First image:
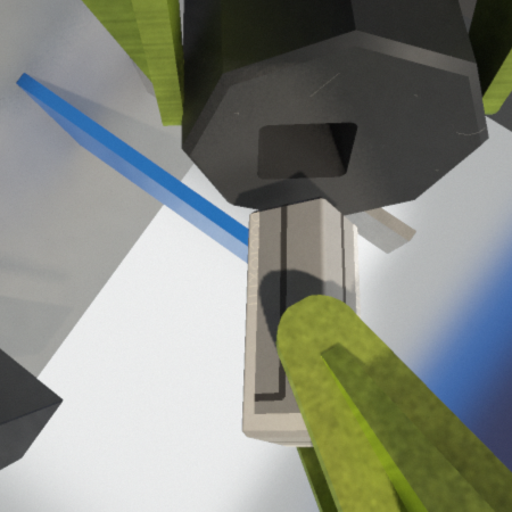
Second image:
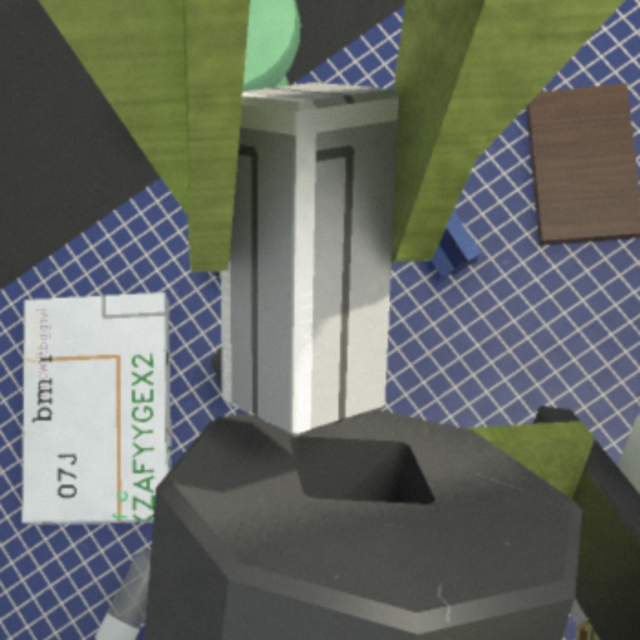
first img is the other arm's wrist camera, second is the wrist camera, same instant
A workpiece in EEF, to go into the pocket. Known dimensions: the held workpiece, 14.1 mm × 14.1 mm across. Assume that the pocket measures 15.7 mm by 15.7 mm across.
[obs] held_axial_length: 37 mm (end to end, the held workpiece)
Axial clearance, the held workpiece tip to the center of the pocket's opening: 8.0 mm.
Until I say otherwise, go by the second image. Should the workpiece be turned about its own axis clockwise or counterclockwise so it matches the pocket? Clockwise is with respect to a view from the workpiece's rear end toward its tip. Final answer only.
Clockwise
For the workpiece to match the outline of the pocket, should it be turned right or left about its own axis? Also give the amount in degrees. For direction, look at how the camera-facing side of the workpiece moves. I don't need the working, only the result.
32° left
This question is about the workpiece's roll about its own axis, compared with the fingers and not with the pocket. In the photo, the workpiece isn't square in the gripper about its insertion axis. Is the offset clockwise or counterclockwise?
Counterclockwise
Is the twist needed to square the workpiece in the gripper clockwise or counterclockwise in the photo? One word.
clockwise
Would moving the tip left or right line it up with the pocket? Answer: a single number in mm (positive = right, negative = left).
8
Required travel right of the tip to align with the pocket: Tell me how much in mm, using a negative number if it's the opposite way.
8
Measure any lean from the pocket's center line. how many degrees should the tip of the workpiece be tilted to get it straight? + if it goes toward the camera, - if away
-3°
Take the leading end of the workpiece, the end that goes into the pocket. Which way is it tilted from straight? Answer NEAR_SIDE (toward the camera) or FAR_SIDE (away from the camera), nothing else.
NEAR_SIDE
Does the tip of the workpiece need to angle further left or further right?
Further left
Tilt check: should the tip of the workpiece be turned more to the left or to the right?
left
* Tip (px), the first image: [303, 217]
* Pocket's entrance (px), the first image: [304, 152]
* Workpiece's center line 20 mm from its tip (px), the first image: [304, 332]
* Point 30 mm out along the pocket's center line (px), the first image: [321, 322]
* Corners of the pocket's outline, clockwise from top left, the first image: [259, 125], [359, 121], [345, 176], [257, 179]
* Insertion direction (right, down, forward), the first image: [0.00, -0.86, 0.51]
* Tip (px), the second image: [301, 407]
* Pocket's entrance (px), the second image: [358, 468]
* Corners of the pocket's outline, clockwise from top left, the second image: [287, 435], [408, 441], [438, 505], [304, 498]
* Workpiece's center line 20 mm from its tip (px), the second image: [304, 244]
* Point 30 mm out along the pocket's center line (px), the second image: [399, 233]
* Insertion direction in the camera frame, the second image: [-0.04, 0.89, 0.45]
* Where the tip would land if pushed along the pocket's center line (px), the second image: [293, 464]
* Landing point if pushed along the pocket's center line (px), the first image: [300, 178]
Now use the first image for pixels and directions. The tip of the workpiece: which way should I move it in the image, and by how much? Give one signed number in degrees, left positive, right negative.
5°
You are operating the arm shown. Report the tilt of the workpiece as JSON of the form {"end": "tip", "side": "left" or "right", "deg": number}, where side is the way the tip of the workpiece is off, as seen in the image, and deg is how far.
{"end": "tip", "side": "right", "deg": 5}
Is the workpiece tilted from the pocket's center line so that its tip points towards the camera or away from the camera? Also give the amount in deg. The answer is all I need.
5° towards
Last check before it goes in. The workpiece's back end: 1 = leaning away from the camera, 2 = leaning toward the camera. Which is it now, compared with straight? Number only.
1
